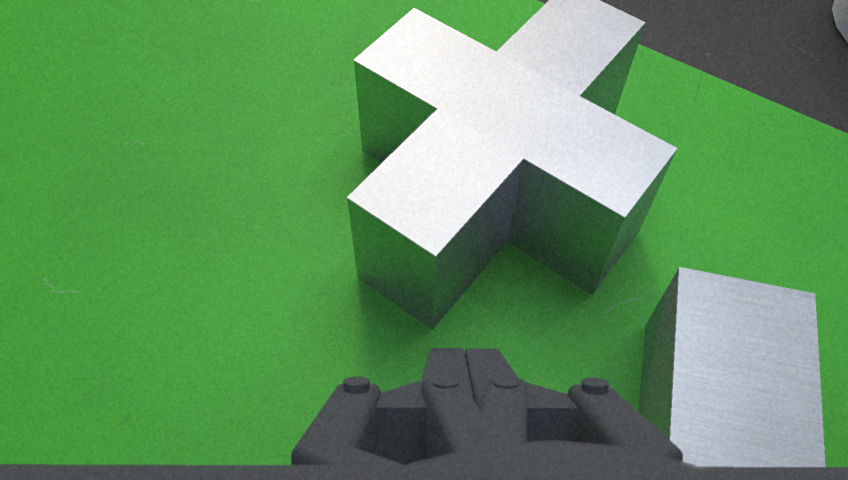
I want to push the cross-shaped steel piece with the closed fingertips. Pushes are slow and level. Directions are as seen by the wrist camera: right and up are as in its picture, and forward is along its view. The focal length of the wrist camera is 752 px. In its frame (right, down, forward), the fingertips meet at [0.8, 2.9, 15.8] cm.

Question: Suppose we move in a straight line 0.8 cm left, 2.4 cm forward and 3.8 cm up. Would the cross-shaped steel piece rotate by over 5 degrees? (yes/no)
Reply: yes

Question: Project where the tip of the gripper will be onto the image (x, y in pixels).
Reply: [424, 206]

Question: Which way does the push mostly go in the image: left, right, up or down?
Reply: up

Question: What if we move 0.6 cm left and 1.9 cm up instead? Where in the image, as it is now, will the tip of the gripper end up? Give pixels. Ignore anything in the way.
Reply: [435, 291]

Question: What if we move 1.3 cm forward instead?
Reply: [461, 369]

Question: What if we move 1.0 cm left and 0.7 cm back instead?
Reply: [414, 386]
